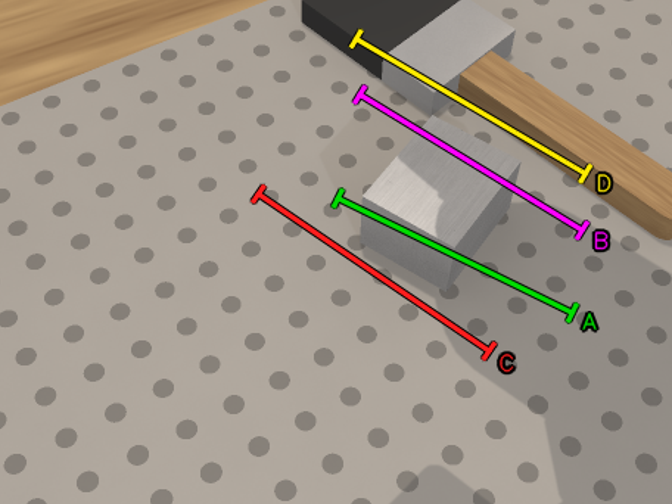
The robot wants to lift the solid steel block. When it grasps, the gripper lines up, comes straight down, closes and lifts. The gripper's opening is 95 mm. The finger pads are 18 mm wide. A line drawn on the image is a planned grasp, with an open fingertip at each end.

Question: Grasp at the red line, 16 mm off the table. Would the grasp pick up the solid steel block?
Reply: No
